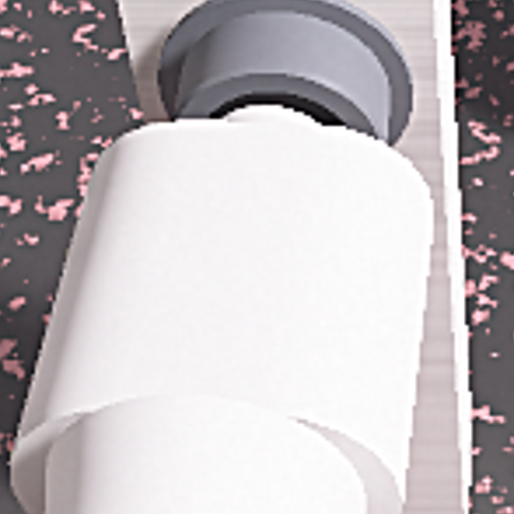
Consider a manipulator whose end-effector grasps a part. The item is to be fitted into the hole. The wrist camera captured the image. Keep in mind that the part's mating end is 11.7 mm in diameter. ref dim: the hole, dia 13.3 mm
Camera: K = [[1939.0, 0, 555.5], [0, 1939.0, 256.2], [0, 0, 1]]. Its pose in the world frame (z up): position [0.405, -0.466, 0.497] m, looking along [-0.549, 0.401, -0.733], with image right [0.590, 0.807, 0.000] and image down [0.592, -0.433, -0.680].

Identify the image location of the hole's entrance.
(278, 149)
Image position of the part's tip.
(272, 154)
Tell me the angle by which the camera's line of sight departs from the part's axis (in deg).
45
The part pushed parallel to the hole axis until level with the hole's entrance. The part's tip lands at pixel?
(275, 133)
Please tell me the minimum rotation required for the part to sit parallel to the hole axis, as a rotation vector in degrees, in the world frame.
[0, 0, 2]
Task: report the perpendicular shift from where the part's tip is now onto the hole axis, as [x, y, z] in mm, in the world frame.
[0.0, 0.0, -2.0]
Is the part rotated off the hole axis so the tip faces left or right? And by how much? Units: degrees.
2° right
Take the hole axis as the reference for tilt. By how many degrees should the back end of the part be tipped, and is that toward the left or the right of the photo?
2°, toward the right.
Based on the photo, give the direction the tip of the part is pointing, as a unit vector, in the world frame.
[-0.79, 0.62, 0.00]
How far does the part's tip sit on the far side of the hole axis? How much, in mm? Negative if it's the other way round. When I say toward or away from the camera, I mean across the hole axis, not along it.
-1.9
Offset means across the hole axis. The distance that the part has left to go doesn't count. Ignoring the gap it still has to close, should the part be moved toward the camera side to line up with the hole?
No
